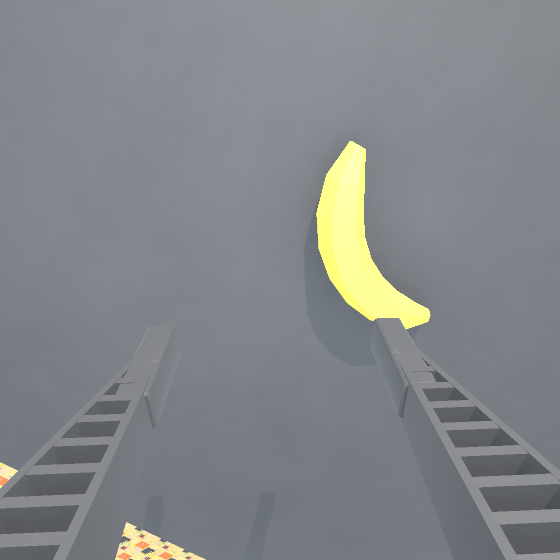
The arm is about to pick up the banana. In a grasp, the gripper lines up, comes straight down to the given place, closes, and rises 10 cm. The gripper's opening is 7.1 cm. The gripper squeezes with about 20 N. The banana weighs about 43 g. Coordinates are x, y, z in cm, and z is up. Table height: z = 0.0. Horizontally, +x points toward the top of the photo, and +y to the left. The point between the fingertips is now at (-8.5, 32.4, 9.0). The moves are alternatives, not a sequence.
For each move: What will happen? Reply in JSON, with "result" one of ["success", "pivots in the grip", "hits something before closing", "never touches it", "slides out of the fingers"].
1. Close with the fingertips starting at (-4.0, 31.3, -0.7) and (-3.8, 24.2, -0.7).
{"result": "hits something before closing"}
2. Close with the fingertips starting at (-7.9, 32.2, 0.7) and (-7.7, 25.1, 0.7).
{"result": "success"}
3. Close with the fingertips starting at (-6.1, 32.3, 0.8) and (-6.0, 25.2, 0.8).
{"result": "success"}
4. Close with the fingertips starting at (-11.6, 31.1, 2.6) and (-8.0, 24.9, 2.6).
{"result": "never touches it"}
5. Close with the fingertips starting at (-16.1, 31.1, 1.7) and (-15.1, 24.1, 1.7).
{"result": "never touches it"}
